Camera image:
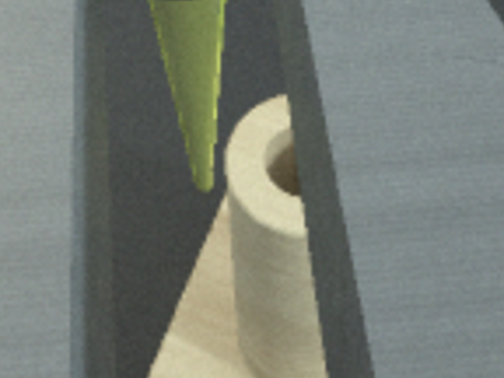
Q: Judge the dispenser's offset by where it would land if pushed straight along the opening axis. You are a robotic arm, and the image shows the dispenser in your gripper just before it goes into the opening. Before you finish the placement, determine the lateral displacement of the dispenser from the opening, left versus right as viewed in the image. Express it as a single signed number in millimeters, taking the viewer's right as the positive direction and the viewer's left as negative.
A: -14.0 mm
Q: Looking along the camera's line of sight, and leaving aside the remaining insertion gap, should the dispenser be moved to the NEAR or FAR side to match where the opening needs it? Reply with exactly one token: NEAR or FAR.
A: FAR
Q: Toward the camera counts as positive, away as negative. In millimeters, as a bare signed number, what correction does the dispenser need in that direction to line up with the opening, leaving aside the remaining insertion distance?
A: -8.6
